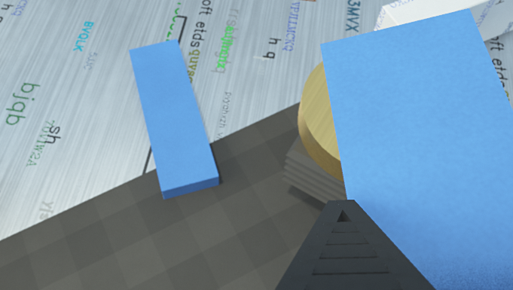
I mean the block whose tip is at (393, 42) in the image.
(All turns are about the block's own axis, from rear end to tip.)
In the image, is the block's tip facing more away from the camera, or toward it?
away

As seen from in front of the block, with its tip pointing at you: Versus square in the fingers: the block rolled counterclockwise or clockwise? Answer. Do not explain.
clockwise
